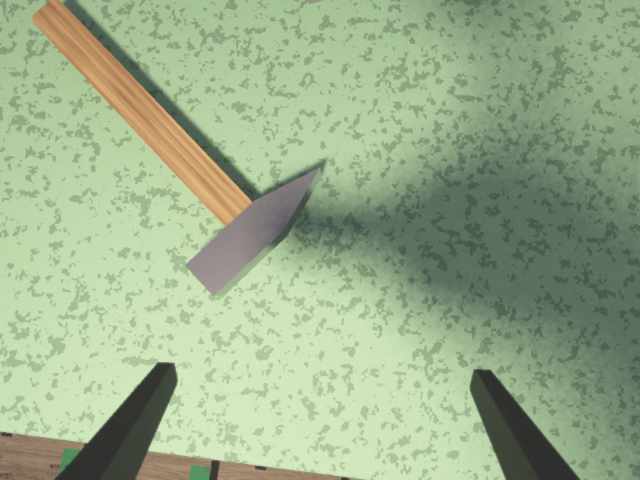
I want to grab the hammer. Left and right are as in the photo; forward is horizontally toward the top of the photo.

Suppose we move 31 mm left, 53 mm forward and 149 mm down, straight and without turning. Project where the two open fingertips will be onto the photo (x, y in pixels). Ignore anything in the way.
[217, 249] and [348, 251]

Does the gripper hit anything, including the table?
Yes.

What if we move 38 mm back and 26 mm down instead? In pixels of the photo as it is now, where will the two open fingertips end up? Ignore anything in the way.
[198, 453] and [449, 459]

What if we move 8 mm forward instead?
[177, 347] and [470, 354]
